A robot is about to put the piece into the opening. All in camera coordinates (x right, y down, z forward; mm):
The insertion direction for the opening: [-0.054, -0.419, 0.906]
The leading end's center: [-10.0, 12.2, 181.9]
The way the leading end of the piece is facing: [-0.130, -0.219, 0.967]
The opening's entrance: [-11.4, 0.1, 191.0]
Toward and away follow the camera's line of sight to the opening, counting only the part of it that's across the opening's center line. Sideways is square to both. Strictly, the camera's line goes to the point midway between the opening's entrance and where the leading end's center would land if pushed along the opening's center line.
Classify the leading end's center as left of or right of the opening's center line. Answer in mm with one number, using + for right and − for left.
1
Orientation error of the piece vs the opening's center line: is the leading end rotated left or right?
left
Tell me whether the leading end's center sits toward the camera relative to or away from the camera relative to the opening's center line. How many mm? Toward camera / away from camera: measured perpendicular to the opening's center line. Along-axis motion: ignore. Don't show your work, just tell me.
away, 7 mm
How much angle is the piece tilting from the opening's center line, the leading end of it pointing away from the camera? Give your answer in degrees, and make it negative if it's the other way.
12
